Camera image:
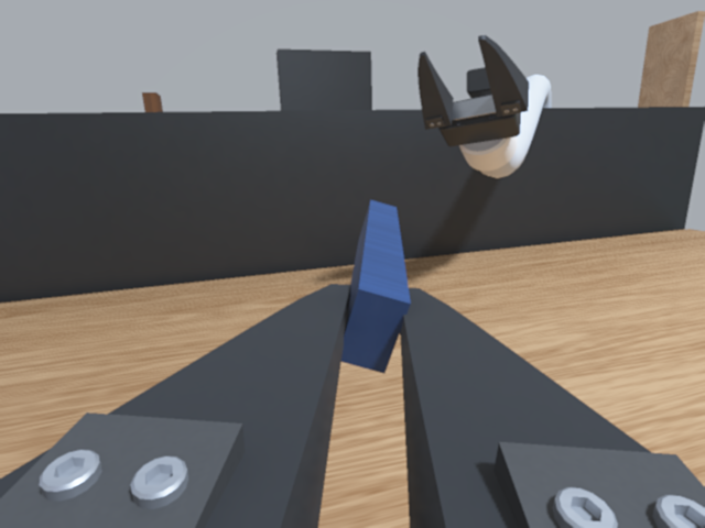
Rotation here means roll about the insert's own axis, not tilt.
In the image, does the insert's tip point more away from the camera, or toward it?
Away

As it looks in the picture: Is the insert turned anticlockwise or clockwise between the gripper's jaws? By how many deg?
14.2° clockwise

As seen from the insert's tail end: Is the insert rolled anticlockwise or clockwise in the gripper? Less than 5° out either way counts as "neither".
Clockwise
